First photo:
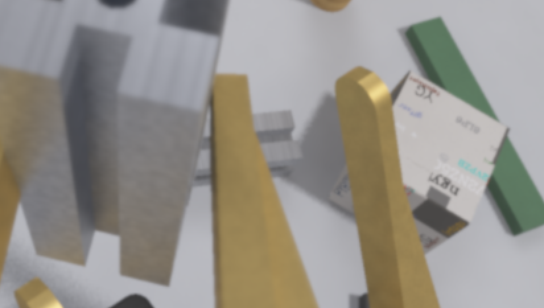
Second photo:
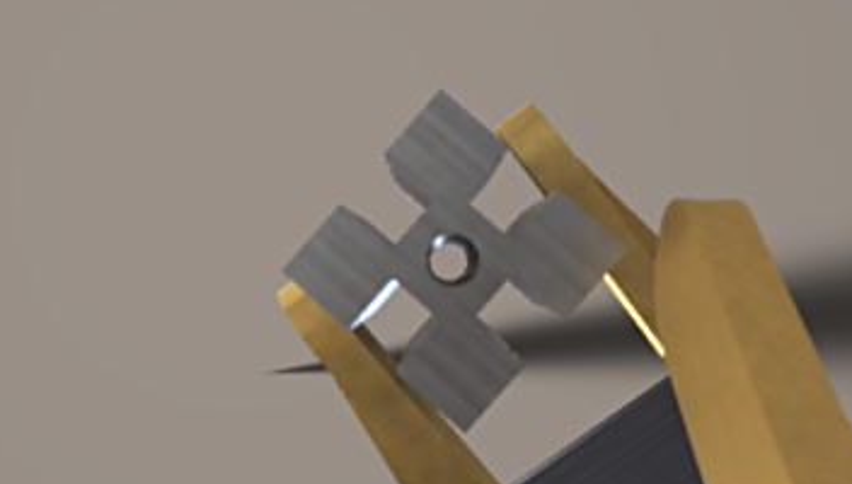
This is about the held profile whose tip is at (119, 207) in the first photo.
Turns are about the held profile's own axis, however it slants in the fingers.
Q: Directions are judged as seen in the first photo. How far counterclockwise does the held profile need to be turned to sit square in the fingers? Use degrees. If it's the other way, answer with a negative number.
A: 12

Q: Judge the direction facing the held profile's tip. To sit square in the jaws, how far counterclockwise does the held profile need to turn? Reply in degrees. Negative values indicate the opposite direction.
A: -12

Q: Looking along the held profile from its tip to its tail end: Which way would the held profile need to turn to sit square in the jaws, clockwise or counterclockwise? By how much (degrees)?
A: Clockwise, 12°
